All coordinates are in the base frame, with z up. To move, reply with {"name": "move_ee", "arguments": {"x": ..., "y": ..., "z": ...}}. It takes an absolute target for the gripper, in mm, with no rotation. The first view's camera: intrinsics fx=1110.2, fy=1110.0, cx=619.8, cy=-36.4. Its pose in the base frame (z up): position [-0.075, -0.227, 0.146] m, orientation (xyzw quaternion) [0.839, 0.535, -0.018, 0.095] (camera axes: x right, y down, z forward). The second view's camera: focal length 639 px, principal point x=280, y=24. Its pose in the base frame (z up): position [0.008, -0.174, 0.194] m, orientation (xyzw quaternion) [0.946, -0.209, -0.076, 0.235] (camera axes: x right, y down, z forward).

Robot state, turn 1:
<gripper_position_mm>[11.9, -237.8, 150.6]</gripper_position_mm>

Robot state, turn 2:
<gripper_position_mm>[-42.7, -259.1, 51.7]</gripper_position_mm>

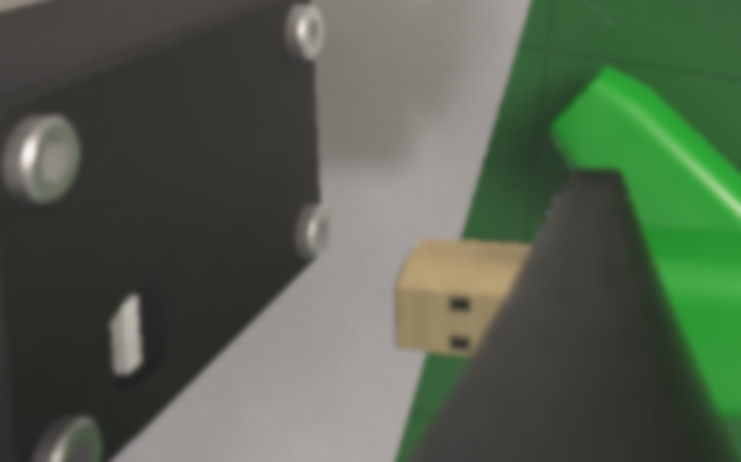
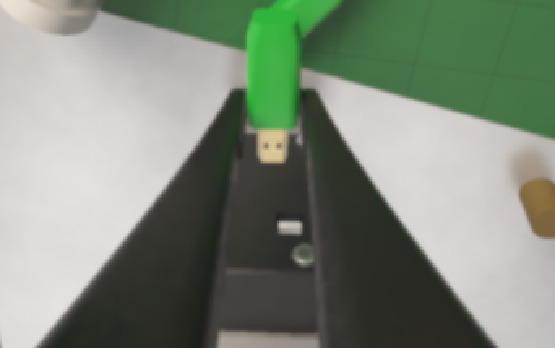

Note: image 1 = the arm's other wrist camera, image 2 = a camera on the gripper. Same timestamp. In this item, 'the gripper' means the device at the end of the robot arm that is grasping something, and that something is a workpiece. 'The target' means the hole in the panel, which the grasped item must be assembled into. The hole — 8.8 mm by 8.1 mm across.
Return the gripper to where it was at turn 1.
{"name": "move_ee", "arguments": {"x": 11.9, "y": -237.8, "z": 150.6}}

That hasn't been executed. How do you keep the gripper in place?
{"name": "move_ee", "arguments": {"x": -42.7, "y": -259.1, "z": 51.7}}
